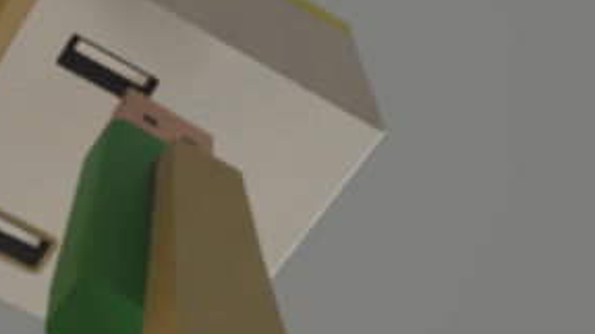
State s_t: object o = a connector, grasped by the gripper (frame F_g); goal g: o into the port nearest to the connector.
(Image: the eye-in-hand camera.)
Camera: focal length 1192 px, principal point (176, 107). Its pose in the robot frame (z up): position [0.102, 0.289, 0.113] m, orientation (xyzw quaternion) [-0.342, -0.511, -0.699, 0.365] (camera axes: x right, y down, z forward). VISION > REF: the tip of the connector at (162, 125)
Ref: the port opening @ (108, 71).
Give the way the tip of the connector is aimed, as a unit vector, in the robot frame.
[-0.29, 0.96, 0.07]
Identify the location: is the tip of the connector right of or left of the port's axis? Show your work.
Tip at (162, 125), port at (108, 71)
Gap along the axis ≈ 5.0 mm
Pushed straight in, it lands at (162, 106)
Its miss has a component of 56.3 px right
Scale that way ≈ 8.17 px/mm
Offset = 56.3 / 8.17 = 6.9 mm
=> right
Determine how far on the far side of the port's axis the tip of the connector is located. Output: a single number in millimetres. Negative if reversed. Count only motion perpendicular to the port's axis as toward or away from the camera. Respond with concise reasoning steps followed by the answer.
Tip at (162, 125), port at (108, 71)
Gap along the axis ≈ 5.0 mm
Pushed straight in, it lands at (162, 106)
Its miss has a component of 32.3 px away from the camera
Scale that way ≈ 7.36 px/mm
Offset = 32.3 / 7.36 = 4.4 mm
=> 4.4
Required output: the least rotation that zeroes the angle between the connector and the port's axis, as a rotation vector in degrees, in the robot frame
[-4, -1, 0]
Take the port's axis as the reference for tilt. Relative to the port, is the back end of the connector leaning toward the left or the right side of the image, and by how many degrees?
Toward the left side, 4 degrees
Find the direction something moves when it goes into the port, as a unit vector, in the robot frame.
[-0.29, 0.96, 0.00]
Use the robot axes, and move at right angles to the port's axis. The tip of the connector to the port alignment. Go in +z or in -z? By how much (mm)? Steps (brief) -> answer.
Move right ≈ -6.9 mm, along [-0.46, -0.14, 0.88]
Move away from the camera ≈ -4.4 mm, along [0.84, 0.25, 0.48]
z: -6.9 × 0.88 + -4.4 × 0.48 = -8.2 mm
=> -z, 8.2 mm
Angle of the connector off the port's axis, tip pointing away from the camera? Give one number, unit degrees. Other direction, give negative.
2
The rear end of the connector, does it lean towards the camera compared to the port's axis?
yes
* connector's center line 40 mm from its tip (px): (135, 317)
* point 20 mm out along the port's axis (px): (100, 151)
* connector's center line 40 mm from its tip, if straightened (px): (163, 331)
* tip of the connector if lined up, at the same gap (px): (106, 89)
